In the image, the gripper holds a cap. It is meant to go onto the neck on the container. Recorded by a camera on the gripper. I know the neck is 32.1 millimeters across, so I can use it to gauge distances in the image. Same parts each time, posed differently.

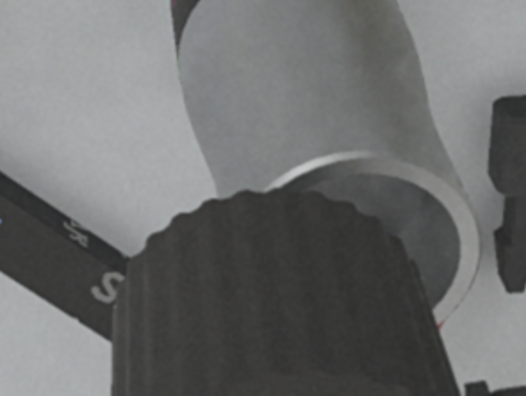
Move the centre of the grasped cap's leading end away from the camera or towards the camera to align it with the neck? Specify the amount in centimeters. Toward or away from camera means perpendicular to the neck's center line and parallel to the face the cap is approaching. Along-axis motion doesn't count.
towards, 0.2 cm

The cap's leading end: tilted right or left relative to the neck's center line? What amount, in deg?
right, 1.5°
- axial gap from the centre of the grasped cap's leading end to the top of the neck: 0.4 cm

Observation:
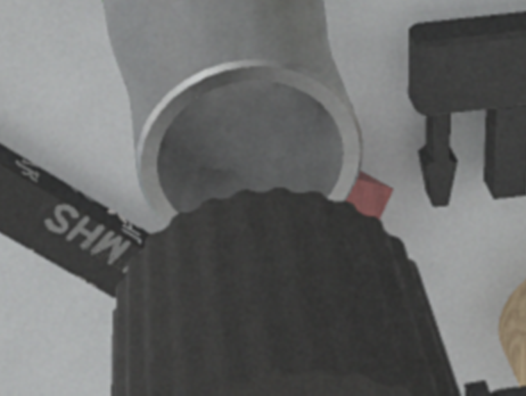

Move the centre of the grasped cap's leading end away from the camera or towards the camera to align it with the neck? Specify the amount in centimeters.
towards, 0.7 cm

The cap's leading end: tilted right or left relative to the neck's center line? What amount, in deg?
right, 2.4°
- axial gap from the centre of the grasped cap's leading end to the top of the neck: 2.4 cm

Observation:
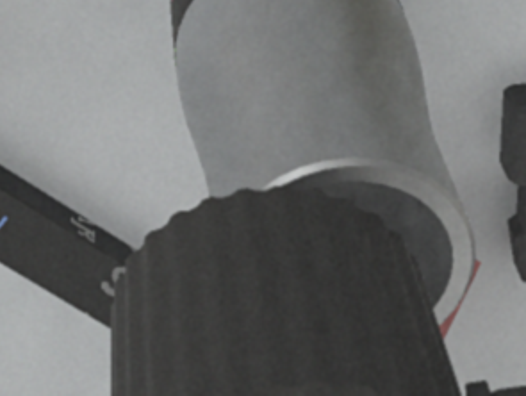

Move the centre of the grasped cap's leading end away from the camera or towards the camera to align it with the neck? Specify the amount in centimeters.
towards, 0.3 cm

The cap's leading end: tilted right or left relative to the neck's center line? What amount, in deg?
left, 0.1°
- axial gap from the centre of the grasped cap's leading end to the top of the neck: 0.2 cm

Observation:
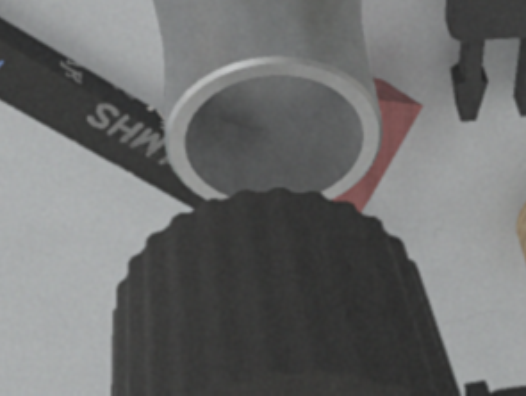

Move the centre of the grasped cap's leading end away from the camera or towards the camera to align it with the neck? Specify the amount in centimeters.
away, 0.2 cm

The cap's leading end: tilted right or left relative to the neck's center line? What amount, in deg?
left, 2.6°
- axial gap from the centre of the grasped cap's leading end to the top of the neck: 3.3 cm

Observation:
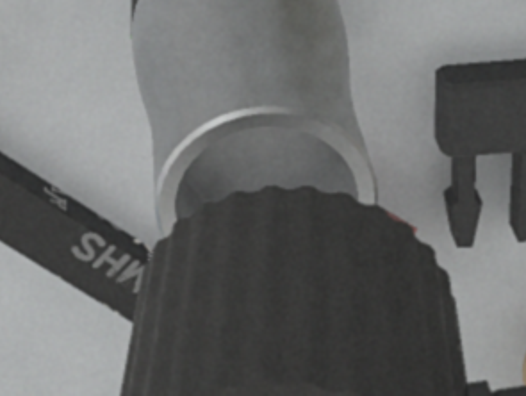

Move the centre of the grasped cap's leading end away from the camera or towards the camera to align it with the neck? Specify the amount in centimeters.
away, 0.2 cm

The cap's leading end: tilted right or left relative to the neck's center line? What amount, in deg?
right, 8.4°
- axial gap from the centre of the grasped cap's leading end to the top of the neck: 2.5 cm
